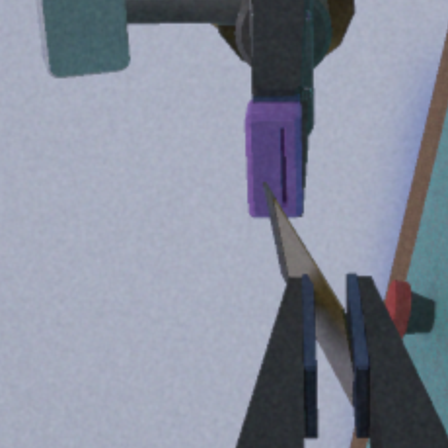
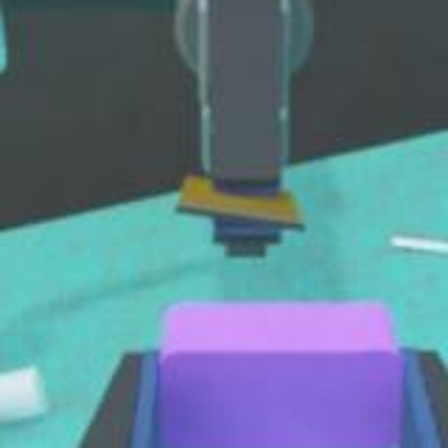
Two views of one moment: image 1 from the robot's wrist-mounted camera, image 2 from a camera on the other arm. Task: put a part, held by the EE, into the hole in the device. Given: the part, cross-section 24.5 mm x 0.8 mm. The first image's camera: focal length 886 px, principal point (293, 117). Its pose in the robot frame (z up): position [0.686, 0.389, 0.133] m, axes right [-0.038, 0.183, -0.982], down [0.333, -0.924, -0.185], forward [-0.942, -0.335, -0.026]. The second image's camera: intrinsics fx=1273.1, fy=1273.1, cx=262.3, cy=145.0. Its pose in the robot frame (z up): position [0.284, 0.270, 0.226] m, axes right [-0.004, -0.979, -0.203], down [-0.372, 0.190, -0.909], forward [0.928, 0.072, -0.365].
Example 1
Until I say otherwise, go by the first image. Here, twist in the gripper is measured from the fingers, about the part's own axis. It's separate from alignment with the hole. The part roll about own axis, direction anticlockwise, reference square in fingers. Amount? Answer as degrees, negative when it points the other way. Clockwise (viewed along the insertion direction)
9
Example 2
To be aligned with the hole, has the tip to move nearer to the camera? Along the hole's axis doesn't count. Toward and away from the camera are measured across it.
no
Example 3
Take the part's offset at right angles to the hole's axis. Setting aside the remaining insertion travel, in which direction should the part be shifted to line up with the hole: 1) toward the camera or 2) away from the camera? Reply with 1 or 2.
2
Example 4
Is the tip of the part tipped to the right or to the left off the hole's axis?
left
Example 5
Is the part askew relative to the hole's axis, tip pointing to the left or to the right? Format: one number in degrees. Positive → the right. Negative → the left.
-15
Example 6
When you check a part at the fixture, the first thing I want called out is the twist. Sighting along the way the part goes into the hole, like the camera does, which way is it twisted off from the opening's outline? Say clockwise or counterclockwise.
counterclockwise
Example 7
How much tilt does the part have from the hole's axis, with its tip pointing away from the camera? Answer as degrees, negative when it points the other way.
1
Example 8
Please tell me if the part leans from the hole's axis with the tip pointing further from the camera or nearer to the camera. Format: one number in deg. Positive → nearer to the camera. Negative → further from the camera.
-1
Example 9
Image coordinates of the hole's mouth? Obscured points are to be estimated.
(283, 168)
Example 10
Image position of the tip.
(273, 228)
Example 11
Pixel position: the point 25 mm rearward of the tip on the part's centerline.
(301, 278)
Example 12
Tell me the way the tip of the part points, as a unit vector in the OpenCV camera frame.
[-0.26, -0.30, 0.92]
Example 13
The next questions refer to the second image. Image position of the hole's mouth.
(277, 364)
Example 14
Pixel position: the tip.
(240, 220)
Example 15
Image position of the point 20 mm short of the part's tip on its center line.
(239, 206)
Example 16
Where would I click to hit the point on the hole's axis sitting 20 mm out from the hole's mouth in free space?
(274, 303)
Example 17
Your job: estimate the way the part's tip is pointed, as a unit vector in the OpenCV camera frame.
[0.03, 0.08, -1.00]
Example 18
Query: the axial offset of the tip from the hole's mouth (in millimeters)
51.0 mm
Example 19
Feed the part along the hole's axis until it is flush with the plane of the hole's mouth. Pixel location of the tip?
(240, 354)
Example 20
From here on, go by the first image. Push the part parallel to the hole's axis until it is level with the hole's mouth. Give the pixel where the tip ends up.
(277, 151)
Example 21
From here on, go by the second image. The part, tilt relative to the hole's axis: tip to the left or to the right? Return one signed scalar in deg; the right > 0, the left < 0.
1
